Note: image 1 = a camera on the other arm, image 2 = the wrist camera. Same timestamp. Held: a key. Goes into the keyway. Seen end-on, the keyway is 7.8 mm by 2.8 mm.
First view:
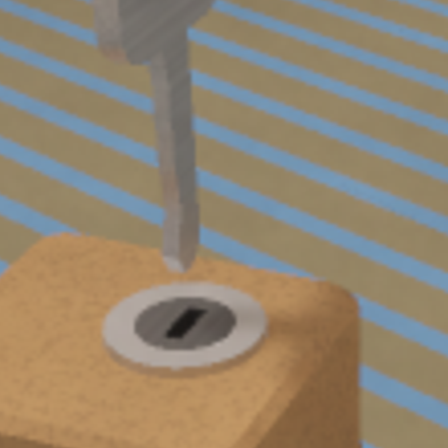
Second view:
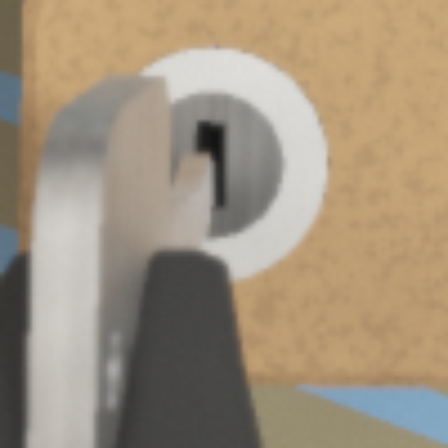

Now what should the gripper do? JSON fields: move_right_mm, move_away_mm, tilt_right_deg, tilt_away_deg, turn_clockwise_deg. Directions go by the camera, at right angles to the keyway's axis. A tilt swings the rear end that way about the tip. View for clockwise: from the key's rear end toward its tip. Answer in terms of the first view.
{"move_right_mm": 0.0, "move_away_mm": 0.0, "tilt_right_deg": 0, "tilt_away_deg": 0, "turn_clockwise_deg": 0}
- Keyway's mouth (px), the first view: (184, 323)
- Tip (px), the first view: (181, 267)
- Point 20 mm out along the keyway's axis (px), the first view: (176, 187)
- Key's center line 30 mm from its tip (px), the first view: (166, 51)
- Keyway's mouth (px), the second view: (210, 165)
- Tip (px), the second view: (199, 182)
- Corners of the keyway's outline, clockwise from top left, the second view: (196, 121), (226, 122), (225, 208), (194, 208)
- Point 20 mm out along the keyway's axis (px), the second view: (182, 209)
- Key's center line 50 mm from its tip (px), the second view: (95, 350)
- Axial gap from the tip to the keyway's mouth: 8.4 mm
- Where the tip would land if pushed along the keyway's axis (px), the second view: (210, 165)
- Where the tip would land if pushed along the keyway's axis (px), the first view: (184, 323)
